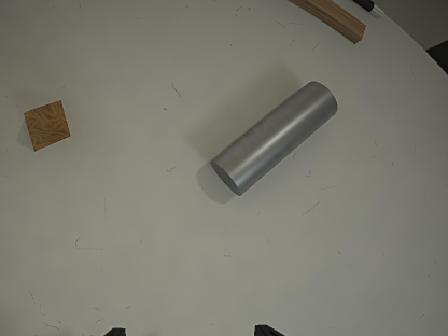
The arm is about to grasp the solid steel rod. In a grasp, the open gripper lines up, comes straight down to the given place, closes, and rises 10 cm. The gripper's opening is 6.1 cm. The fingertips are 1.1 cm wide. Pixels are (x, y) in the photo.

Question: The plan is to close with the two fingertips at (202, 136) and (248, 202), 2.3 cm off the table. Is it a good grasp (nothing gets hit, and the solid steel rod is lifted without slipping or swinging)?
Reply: No
